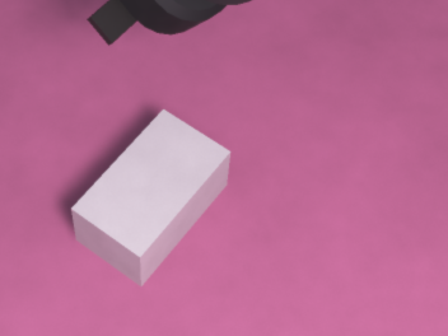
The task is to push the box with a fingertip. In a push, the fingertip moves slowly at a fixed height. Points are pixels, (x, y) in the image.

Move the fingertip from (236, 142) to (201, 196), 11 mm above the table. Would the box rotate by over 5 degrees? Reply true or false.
true
